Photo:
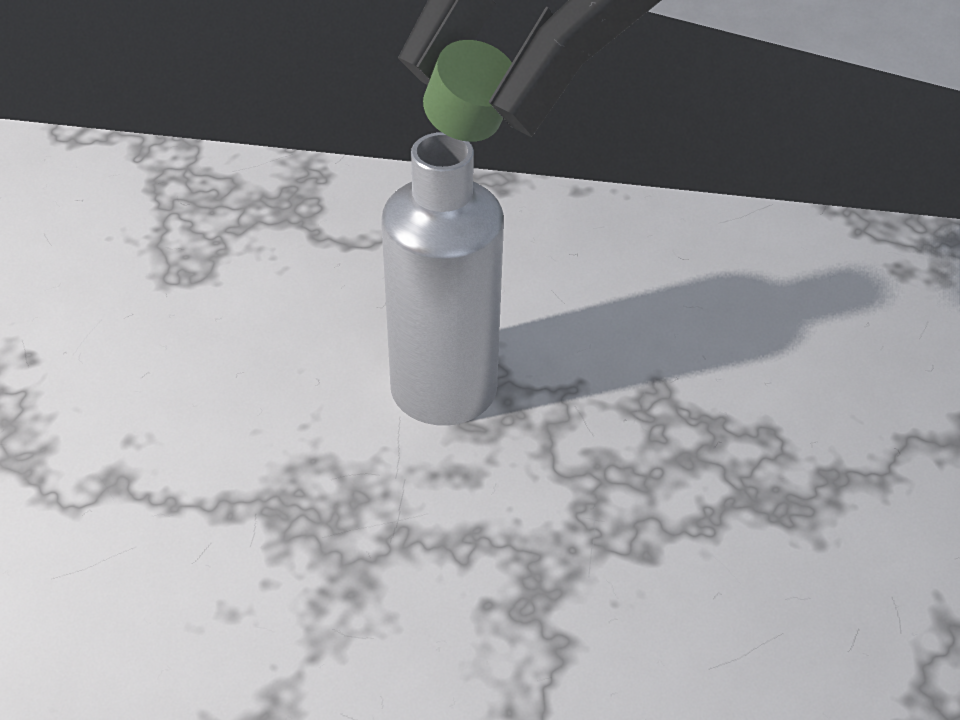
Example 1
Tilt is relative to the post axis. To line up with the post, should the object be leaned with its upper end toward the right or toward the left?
Its upper end should be leaned toward the left.
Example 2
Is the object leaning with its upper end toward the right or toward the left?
Its upper end is leaning toward the right.
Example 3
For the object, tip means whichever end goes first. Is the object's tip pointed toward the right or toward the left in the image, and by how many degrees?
Toward the left, 15°
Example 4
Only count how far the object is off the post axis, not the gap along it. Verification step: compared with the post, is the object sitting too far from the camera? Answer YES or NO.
NO
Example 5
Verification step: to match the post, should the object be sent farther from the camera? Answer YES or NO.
YES
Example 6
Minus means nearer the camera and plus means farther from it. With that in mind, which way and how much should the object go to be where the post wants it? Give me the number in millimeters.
+4 mm
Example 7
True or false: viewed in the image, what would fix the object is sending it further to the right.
False
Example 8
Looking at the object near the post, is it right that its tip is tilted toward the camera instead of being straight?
No
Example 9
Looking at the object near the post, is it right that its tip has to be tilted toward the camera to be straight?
Yes
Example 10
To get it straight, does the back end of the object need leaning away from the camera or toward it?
Away from the camera
